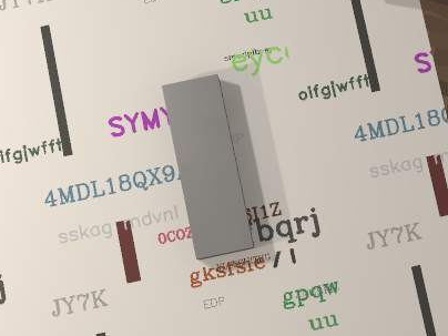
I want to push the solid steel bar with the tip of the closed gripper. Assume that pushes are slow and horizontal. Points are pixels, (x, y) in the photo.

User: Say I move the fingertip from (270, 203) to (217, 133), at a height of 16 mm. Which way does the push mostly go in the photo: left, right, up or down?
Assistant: up

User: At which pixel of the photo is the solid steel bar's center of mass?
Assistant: (208, 167)

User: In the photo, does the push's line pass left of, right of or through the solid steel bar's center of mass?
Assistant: Right of it

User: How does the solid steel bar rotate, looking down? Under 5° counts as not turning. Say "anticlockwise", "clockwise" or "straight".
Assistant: anticlockwise
